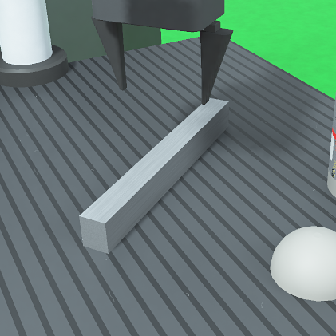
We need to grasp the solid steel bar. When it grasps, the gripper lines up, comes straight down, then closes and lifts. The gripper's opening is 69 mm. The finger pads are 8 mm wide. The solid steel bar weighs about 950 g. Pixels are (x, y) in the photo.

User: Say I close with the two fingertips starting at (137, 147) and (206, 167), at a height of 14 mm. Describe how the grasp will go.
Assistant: It's held firmly, and lifts cleanly.
